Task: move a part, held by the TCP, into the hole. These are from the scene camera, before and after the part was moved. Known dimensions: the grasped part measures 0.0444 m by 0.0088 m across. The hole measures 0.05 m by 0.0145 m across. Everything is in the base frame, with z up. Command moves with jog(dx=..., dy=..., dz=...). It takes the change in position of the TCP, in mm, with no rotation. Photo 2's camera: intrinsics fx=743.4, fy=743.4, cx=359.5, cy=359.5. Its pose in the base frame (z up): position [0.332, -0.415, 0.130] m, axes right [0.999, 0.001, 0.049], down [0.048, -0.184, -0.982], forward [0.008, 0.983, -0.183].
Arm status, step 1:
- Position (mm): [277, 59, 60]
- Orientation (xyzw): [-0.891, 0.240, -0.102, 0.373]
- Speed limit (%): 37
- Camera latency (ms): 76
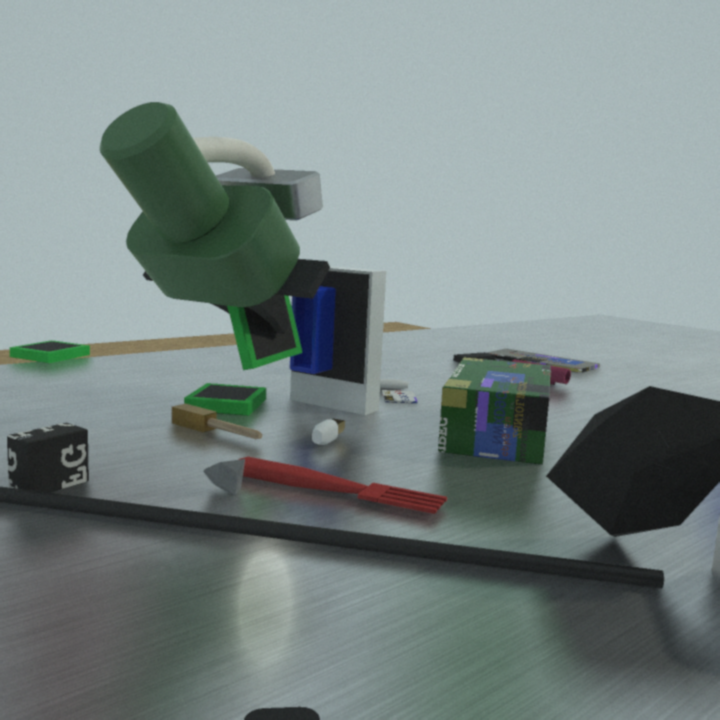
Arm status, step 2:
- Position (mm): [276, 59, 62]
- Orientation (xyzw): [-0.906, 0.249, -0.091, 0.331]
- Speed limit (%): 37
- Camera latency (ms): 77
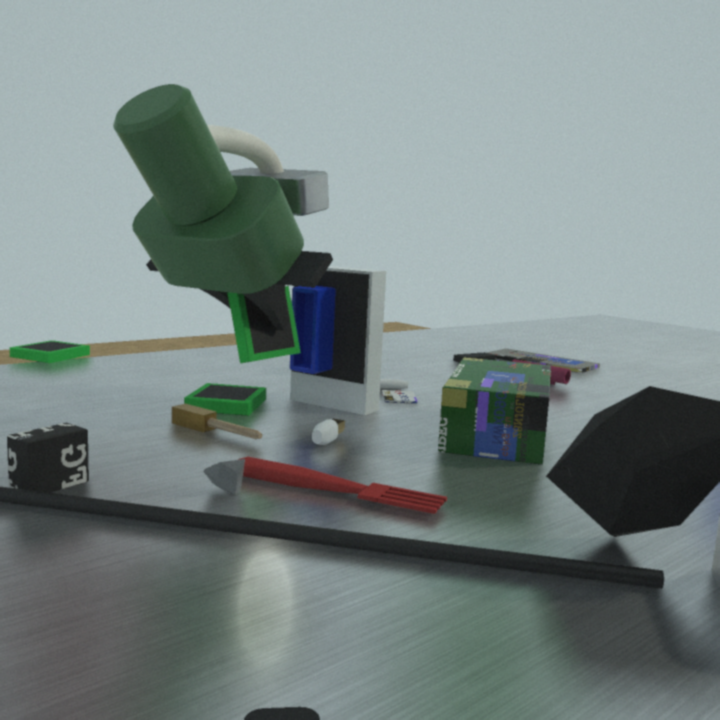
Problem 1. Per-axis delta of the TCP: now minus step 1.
[-1, 0, 2]
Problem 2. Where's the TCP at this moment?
[276, 59, 62]
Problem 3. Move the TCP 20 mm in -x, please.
jog(dx=-20, dy=0, dz=0)
